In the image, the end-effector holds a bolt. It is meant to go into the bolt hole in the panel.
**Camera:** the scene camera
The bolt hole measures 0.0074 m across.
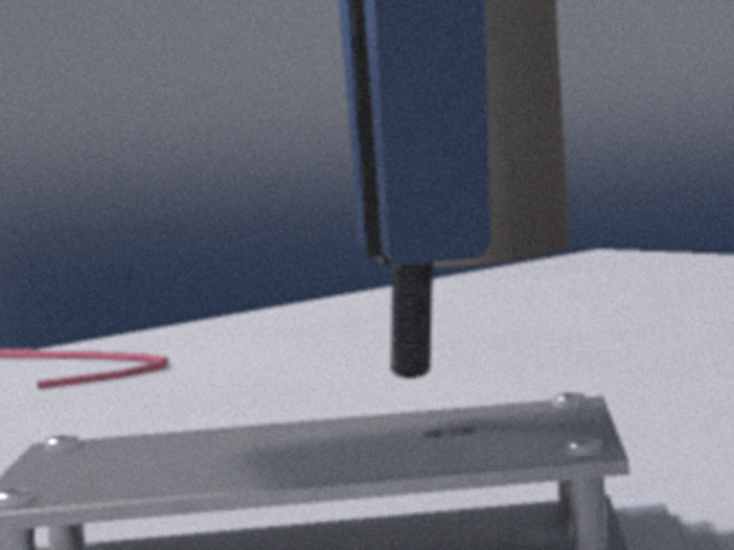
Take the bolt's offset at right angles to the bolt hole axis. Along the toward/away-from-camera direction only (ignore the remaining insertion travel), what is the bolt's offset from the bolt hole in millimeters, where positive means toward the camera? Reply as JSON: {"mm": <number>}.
{"mm": -5.9}
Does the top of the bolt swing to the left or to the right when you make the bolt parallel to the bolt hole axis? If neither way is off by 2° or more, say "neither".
left
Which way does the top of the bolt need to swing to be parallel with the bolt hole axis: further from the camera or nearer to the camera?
further
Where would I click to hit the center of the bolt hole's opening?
(449, 432)
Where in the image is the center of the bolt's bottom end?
(410, 369)
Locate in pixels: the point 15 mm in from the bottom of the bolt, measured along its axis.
(412, 276)
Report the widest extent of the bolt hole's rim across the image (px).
53 px
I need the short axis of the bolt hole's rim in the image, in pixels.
10 px
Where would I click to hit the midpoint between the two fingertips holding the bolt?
(424, 256)
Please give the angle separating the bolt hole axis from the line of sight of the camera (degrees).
79°
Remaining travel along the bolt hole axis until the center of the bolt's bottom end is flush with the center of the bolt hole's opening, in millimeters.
8.4 mm
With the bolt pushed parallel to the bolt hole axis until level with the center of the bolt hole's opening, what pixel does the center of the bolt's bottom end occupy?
(413, 427)
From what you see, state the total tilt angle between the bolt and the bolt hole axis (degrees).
22°
